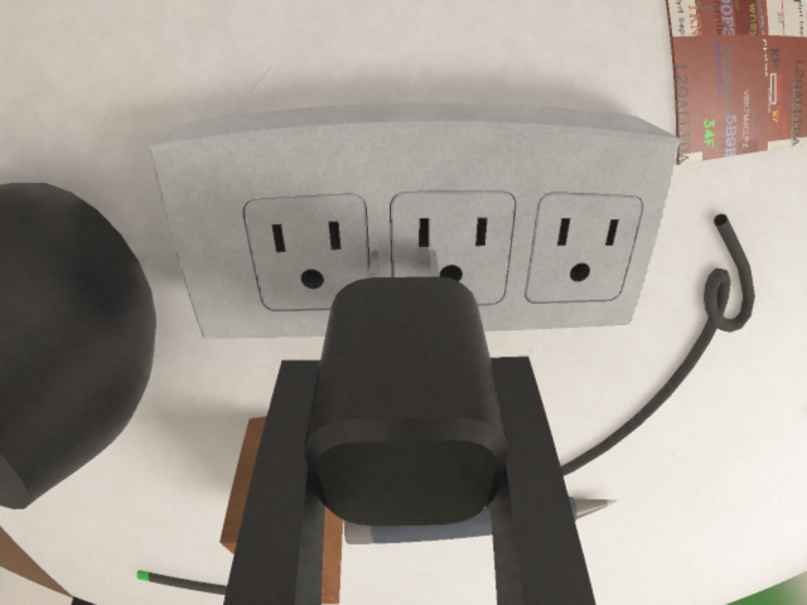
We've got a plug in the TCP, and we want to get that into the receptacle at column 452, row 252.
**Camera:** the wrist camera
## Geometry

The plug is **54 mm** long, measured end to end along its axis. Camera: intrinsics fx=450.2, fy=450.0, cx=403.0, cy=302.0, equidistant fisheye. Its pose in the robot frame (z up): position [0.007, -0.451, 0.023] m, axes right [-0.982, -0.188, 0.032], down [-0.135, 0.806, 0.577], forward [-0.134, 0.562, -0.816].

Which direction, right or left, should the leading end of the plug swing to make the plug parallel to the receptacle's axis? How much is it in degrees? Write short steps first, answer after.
Leading end at [404, 280]
50 mm back along its center line: [406, 465]
If it were straight, that would be at [415, 464]
The difference has a component of 8.2 px left
At about 6.8 px/mm, that's 8.2 / 6.8 = 1.2 mm
Its rear end leans asin(1.2 / 50) = 1° that way, so its leading end points right
So: Left, 1°

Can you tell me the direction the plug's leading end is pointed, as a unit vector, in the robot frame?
[-0.02, -0.01, -1.00]

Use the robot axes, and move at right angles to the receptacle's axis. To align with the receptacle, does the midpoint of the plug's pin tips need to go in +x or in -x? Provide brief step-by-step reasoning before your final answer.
Move right ≈ 11.8 mm, along [-0.94, -0.34, 0.00]
Move away from the camera ≈ -5.3 mm, along [-0.34, 0.94, 0.00]
x: 11.8 × -0.94 + -5.3 × -0.34 = -9.3 mm
So: -x

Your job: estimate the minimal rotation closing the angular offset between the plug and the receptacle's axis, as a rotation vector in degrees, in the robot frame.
[0, -1, 0]

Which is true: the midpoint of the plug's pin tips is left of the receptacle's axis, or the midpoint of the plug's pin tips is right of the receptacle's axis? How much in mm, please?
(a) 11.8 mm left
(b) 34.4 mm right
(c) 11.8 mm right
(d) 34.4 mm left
a

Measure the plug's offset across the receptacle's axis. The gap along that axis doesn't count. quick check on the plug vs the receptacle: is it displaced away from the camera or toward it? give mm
away from the camera, 5.3 mm

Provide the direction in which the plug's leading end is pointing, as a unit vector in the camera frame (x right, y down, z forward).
[-0.01, -0.58, 0.82]

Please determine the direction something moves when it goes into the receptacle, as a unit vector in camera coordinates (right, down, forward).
[-0.03, -0.58, 0.82]

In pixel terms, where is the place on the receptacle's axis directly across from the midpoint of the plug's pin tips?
[452, 253]

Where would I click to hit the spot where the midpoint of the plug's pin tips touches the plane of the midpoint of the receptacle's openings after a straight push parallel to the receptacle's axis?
[403, 279]

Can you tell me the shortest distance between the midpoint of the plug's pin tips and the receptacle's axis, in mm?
12.9 mm
